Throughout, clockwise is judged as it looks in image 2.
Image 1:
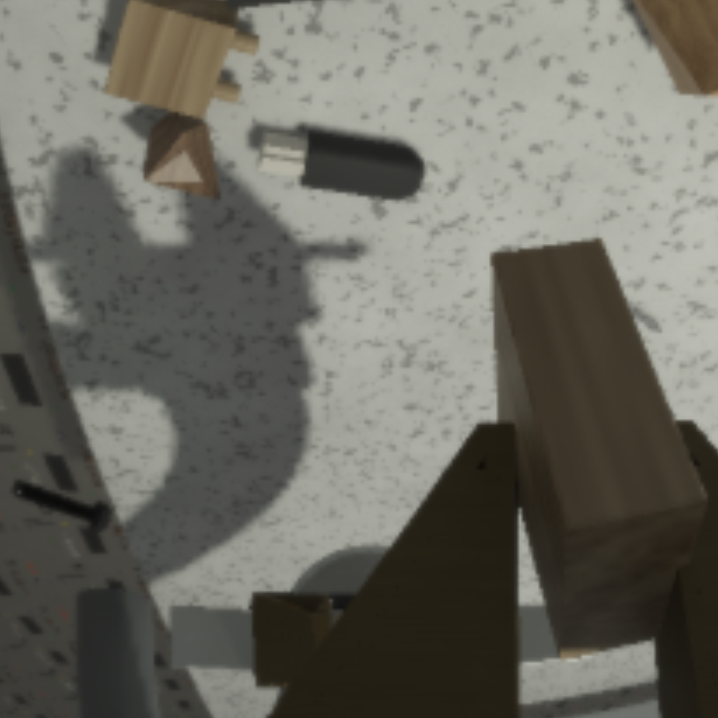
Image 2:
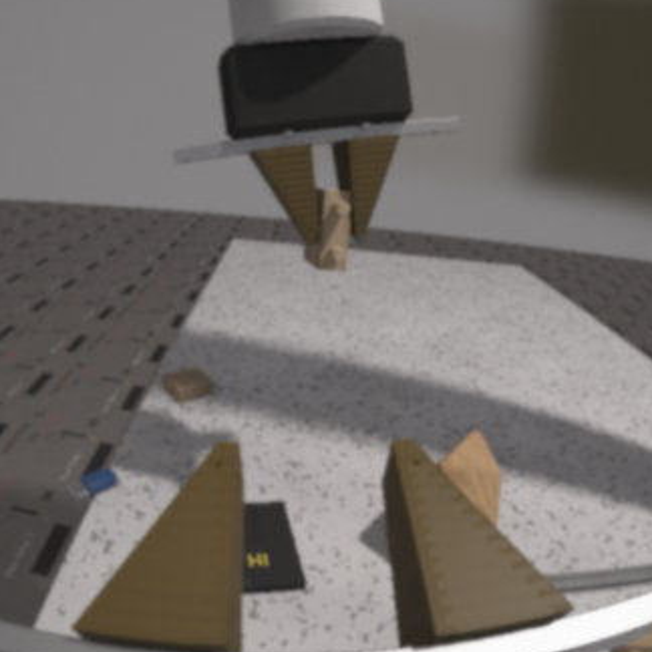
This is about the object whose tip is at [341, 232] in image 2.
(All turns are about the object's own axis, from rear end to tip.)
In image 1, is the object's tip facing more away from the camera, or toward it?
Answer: Away

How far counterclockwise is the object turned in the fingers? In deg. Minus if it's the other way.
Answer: -11.9
